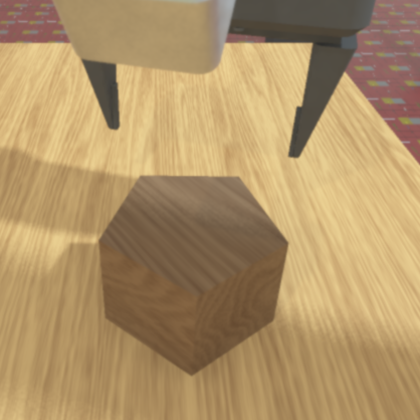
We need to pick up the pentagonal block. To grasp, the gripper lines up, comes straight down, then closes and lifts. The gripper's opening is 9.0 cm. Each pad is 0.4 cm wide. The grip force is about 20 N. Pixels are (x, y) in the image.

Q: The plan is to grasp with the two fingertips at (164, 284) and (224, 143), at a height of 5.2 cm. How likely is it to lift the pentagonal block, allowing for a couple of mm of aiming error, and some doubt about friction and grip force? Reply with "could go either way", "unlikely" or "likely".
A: unlikely
